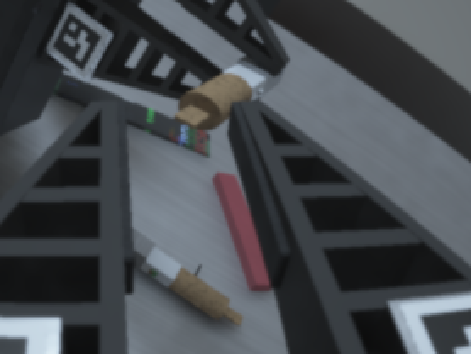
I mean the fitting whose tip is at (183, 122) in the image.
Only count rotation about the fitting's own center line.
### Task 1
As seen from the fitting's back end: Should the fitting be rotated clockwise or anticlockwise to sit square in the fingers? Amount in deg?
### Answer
Anticlockwise, 12.1°
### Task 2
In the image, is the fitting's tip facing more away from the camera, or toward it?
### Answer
Toward
